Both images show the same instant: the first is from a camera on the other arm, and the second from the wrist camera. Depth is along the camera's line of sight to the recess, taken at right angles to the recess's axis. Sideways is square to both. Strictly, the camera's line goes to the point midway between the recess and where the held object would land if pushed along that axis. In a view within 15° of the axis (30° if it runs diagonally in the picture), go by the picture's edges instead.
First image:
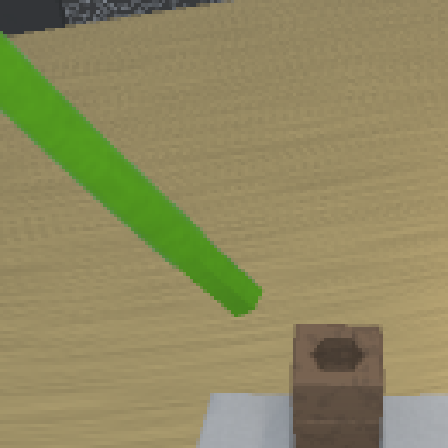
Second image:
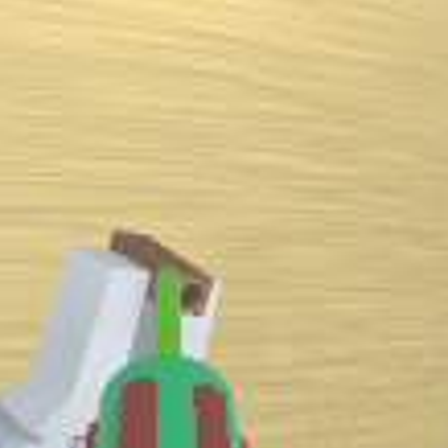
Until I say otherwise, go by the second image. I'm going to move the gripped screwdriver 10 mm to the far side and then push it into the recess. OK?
No. Tilt the gripped screwdriver's rear end 20.5° toward the top of the picture and 24.6° to the far side, pivoting on its tip. Twist it 5.8° clockwise, as seen from its rear end. Then make that move, and guide it straight in.
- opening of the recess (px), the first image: [337, 351]
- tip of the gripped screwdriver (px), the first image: [246, 299]
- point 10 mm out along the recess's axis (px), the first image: [338, 279]
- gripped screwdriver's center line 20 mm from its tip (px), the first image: [117, 184]
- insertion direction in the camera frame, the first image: [-0.01, 0.86, 0.51]
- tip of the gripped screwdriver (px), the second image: [168, 277]
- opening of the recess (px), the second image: [192, 296]
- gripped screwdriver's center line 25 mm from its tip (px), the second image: [167, 342]
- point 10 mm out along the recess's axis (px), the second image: [220, 316]
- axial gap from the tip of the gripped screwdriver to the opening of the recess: 3 mm
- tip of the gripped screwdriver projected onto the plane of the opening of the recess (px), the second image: [160, 271]
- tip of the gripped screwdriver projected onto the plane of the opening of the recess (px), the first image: [248, 319]
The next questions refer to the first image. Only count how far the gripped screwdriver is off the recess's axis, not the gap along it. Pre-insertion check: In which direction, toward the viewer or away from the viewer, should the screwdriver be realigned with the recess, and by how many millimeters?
Toward the viewer, 5 mm
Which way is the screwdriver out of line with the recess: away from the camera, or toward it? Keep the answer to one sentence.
It is out of line away from the camera.
